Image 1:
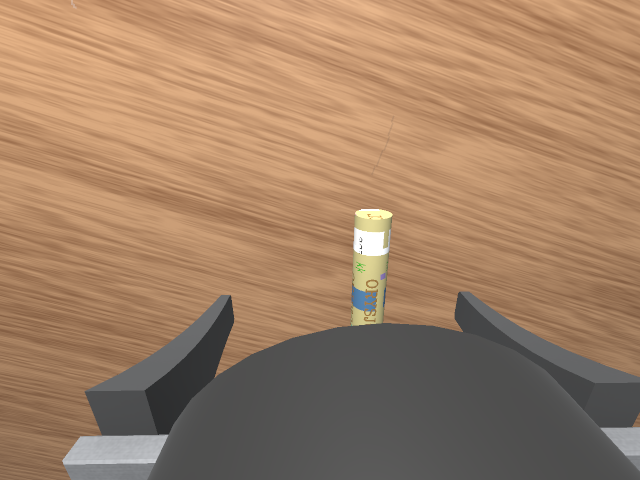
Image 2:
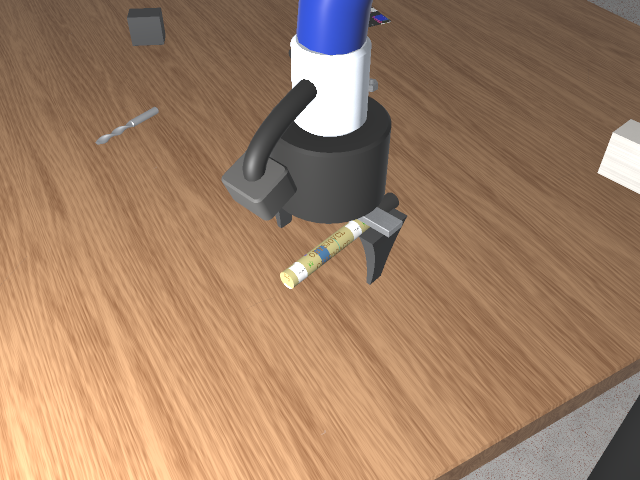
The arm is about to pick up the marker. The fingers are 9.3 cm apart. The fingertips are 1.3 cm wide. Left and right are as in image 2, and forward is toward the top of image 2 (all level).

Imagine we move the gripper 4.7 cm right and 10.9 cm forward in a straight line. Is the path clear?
Yes
